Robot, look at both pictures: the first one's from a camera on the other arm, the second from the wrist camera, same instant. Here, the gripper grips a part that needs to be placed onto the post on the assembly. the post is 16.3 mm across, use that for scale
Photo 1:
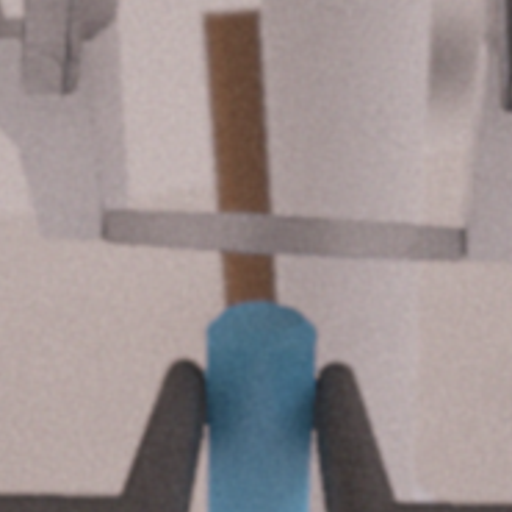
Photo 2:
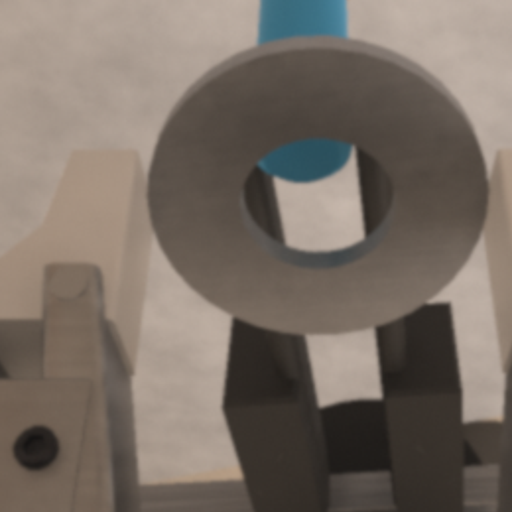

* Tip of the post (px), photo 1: [261, 316]
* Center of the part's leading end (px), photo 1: [284, 252]
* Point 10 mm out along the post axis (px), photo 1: [263, 248]
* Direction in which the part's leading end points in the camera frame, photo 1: [-0.05, 0.99, 0.16]
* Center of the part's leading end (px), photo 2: [318, 190]
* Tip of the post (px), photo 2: [301, 157]
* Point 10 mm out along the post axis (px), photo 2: [300, 204]
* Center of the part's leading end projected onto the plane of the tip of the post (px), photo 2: [318, 148]
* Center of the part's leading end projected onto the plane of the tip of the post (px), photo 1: [282, 312]
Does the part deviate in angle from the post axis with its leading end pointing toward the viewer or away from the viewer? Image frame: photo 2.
Away
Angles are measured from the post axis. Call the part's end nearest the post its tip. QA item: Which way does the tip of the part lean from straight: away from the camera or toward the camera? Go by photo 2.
The tip leans 16° away from the camera.
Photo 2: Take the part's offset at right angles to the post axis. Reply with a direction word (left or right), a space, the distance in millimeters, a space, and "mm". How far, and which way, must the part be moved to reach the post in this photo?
left 2.7 mm
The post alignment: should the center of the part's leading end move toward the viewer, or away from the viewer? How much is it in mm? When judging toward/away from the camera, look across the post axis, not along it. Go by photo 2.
Away, 2.1 mm
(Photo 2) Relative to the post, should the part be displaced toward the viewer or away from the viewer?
Away from the viewer
